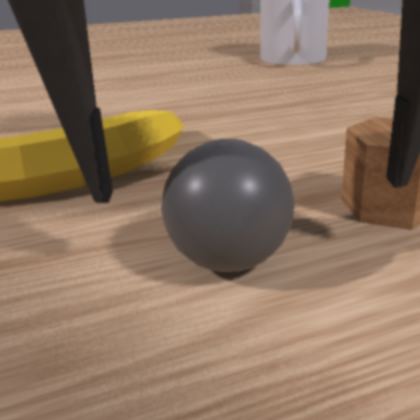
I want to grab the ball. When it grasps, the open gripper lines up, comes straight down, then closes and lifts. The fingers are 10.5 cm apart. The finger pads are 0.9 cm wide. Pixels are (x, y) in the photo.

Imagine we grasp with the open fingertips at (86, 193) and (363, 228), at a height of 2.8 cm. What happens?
It's held firmly, and lifts cleanly.
